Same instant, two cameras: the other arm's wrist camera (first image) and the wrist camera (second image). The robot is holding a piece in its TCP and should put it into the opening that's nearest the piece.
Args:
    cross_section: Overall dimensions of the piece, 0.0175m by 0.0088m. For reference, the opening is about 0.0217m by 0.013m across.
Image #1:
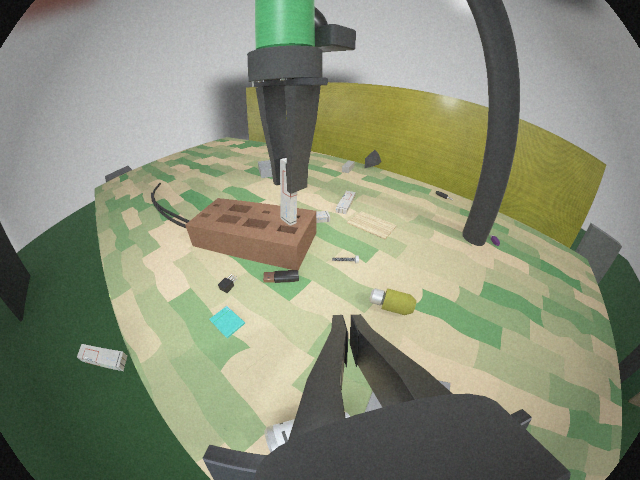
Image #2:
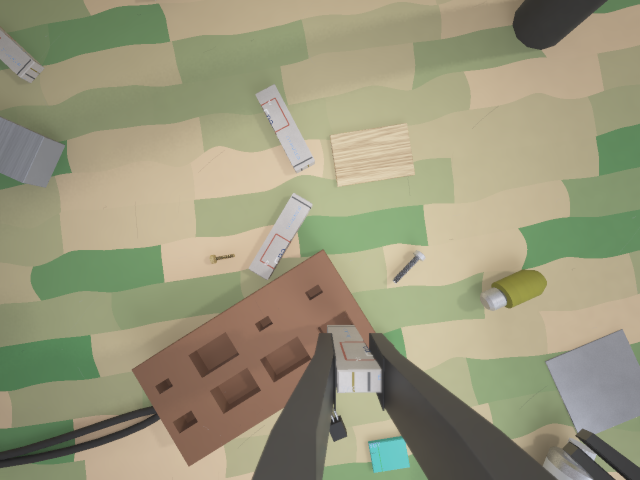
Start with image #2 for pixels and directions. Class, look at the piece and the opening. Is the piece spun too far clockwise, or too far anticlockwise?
clockwise

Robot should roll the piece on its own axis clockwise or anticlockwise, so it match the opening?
anticlockwise

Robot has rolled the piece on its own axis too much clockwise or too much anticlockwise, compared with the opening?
clockwise

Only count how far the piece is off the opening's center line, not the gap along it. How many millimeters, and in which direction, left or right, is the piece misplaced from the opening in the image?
2.4 mm, right

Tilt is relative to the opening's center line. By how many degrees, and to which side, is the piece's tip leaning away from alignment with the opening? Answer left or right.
3 degrees, left

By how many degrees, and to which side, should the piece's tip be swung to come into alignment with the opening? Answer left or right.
3 degrees, right

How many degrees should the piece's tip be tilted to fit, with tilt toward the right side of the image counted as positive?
3°
